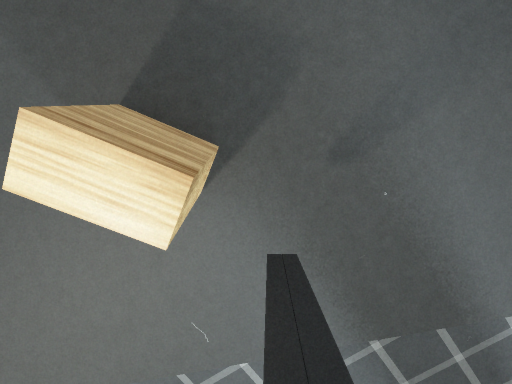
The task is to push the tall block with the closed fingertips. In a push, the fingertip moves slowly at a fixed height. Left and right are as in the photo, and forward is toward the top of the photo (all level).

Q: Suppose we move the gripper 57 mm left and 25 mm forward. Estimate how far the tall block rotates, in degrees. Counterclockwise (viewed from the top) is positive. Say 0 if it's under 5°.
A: -20

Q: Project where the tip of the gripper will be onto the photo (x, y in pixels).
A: [132, 202]

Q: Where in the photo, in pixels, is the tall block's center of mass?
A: [137, 162]

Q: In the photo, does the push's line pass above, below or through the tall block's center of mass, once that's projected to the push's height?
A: Below it

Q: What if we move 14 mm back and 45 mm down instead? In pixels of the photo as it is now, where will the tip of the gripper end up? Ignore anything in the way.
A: [274, 244]

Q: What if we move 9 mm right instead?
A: [304, 260]

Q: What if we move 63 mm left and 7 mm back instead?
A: [127, 275]
